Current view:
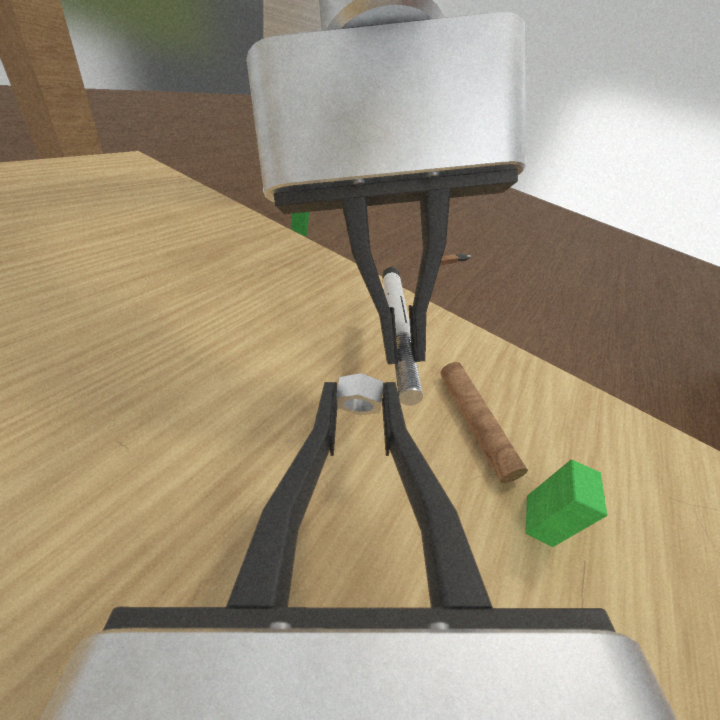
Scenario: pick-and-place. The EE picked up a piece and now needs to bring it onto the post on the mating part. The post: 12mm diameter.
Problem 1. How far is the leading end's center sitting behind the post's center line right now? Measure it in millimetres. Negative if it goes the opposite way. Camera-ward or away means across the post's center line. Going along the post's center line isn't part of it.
-14

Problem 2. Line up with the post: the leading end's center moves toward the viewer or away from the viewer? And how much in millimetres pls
away, 14 mm

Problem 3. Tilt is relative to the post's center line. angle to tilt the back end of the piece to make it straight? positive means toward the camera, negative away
+20°

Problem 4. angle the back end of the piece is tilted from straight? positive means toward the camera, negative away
-20°

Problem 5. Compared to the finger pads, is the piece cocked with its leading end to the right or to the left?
right
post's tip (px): (411, 397)
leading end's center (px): (361, 384)
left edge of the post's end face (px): (399, 398)
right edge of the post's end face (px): (423, 396)
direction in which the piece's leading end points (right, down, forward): [0.13, -0.85, 0.52]
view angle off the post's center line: 45°
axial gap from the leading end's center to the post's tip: 4 mm
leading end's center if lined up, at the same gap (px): (412, 403)
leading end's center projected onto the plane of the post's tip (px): (361, 379)
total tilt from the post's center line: 22°
